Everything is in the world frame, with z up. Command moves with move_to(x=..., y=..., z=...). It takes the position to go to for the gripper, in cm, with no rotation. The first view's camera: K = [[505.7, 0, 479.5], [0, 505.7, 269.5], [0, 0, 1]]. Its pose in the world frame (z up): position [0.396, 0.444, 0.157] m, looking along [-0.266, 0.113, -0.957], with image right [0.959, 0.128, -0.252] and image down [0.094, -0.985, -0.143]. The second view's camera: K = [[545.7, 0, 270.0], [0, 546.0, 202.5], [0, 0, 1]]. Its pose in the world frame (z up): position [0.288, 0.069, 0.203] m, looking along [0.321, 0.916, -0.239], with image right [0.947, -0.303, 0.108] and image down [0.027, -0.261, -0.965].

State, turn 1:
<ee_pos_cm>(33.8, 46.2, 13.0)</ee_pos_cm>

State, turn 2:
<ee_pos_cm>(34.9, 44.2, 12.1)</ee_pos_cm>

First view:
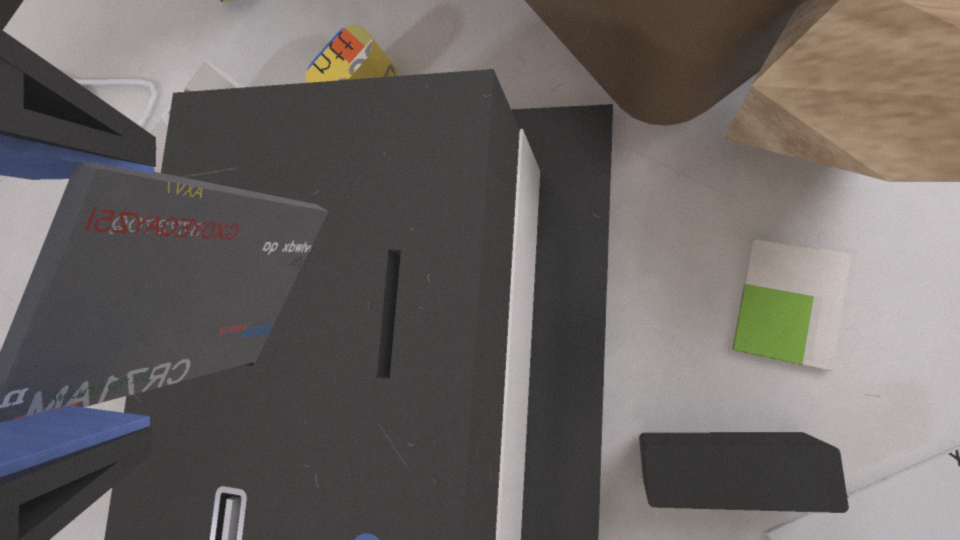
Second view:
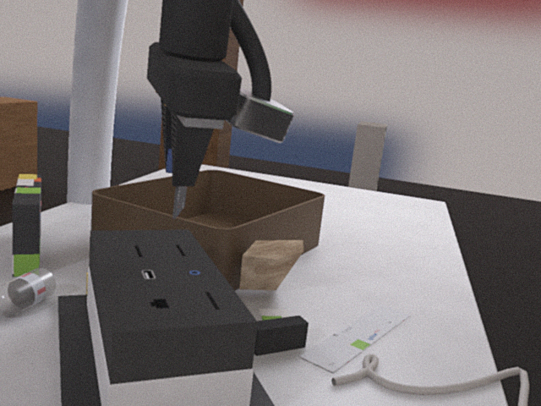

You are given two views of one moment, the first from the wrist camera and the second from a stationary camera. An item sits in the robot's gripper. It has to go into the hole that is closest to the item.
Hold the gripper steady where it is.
move_to(x=34.9, y=44.2, z=12.1)
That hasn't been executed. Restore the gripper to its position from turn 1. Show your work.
Now at (34.9, 44.2, 12.1)
Move by (-1.1, 2.0, 0.9)
x: 34.9 - 1.1 = 33.8
y: 44.2 + 2.0 = 46.2
z: 12.1 + 0.9 = 13.0
Answer: move_to(x=33.8, y=46.2, z=13.0)
